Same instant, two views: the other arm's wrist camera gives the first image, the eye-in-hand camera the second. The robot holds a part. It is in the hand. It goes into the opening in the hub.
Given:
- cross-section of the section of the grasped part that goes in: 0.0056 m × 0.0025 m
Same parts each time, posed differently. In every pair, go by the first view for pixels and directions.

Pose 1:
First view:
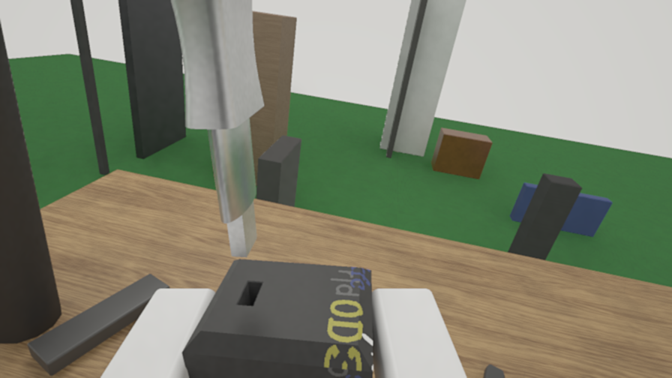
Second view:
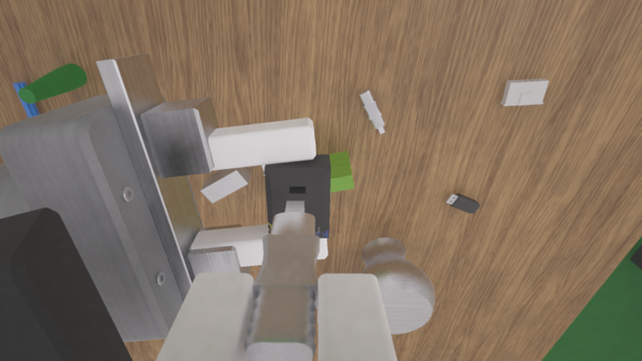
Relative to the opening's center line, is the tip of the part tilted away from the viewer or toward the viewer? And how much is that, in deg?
0 degrees

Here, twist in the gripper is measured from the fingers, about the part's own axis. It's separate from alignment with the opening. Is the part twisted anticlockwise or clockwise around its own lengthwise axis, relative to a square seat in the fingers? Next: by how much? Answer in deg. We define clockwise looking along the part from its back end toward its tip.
0 degrees

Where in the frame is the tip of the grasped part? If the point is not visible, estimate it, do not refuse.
(244, 247)

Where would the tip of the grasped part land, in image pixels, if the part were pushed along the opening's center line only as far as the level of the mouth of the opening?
(250, 292)

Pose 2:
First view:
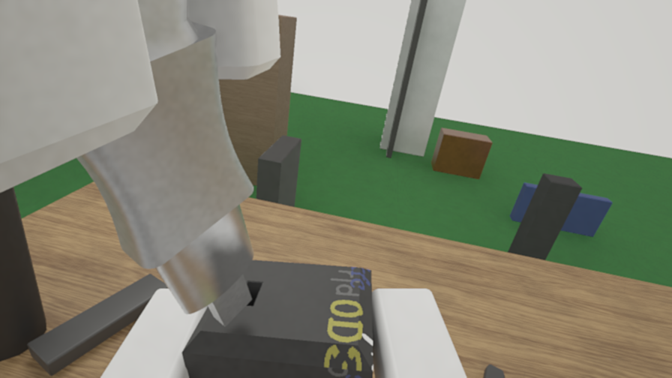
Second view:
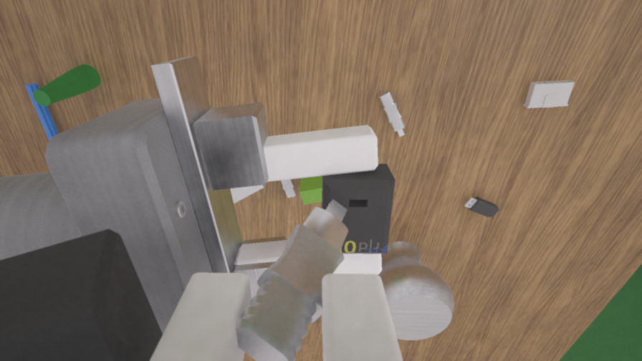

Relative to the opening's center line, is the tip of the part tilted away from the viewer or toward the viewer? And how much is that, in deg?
17 degrees away

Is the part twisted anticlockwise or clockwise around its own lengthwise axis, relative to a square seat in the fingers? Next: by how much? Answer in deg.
31 degrees clockwise

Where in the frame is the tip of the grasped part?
(233, 308)

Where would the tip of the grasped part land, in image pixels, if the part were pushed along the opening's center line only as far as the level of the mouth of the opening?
(235, 321)
